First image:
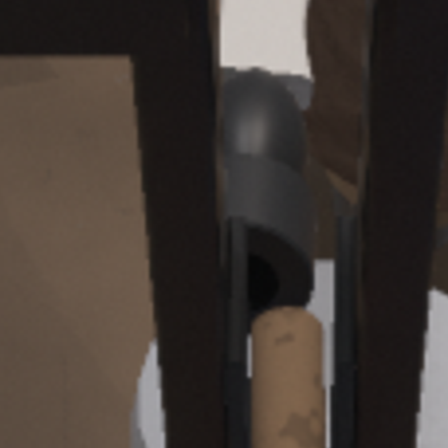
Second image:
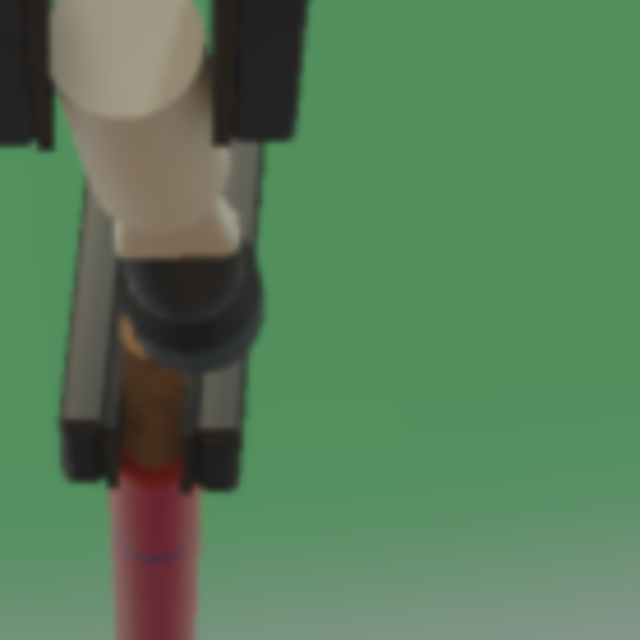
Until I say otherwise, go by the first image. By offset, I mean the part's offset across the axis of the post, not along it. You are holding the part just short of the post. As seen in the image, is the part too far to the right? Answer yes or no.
No
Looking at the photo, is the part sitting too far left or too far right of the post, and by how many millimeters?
Too far left, 4 mm
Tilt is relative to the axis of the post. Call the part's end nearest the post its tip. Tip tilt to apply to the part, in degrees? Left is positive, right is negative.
-3°
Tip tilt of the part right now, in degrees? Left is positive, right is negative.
+3°
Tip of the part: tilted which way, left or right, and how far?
3° to the left
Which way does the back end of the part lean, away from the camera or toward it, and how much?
Away from the camera, 9 degrees.
